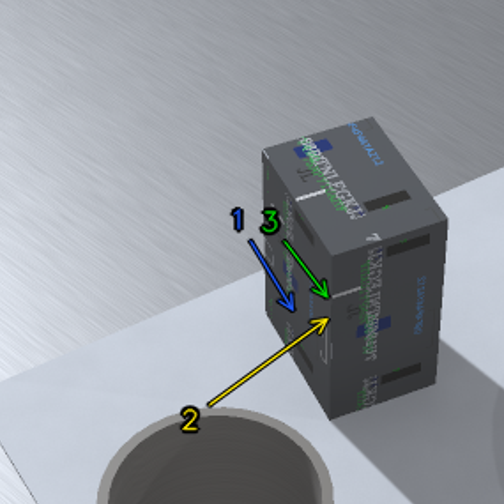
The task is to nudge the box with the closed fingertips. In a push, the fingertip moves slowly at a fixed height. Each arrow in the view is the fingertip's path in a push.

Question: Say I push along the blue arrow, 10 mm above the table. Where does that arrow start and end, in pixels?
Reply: From [250, 241] to [292, 309]

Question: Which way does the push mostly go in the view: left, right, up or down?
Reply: down

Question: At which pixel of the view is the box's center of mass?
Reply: [351, 269]

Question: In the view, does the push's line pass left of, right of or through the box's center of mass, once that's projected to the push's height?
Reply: Left of it

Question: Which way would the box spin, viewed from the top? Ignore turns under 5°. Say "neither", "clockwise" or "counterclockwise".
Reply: counterclockwise
